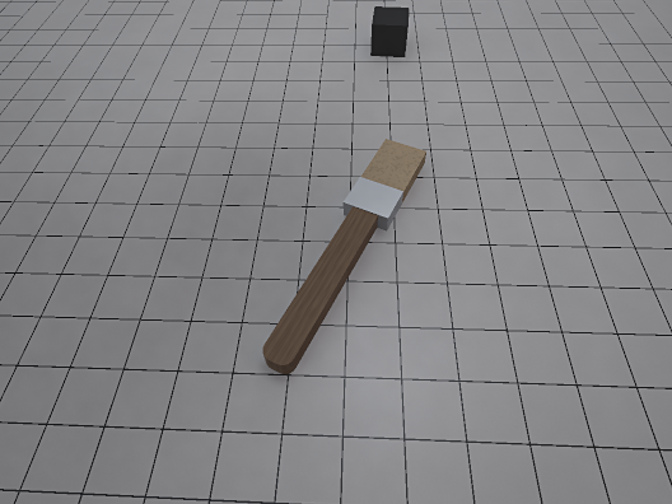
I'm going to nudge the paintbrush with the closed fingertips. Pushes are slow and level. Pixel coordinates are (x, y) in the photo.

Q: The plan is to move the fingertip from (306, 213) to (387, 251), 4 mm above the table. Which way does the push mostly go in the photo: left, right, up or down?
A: right

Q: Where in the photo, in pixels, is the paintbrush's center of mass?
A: (359, 226)

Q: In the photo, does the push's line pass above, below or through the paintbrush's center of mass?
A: Below it

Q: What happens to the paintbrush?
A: It slides, and turns counterclockwise by about 25° (seen from above).
